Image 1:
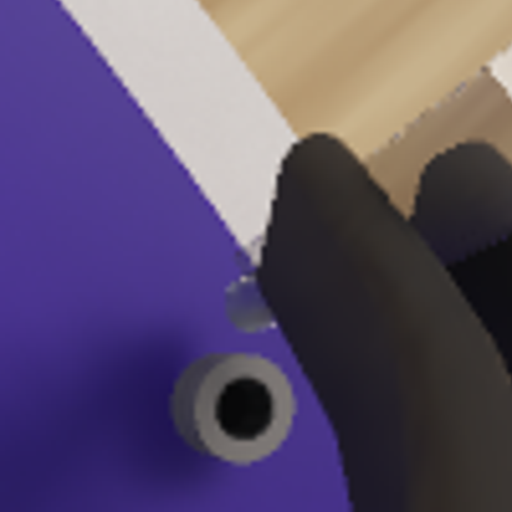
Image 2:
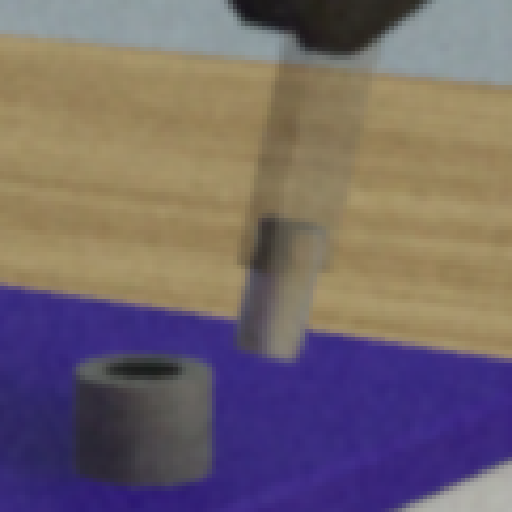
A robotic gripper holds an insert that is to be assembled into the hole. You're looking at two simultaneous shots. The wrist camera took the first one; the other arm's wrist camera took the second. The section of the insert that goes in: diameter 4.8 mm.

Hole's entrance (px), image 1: [245, 409]
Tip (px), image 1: [248, 305]
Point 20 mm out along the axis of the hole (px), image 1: [339, 427]
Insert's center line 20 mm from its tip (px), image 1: [346, 247]
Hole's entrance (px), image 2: [143, 369]
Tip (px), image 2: [265, 351]
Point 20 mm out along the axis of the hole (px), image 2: [145, 75]
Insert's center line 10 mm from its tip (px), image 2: [296, 208]
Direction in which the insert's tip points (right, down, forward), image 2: [-0.19, 0.94, 0.30]
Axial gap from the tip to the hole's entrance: 1 mm
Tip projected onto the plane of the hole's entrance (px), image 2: [265, 359]
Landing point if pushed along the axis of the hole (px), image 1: [245, 305]
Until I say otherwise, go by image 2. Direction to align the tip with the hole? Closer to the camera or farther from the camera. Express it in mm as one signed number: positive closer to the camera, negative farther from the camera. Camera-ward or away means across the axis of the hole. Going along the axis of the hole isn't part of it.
3
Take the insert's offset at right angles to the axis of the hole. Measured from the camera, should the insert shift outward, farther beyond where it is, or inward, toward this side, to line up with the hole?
Inward
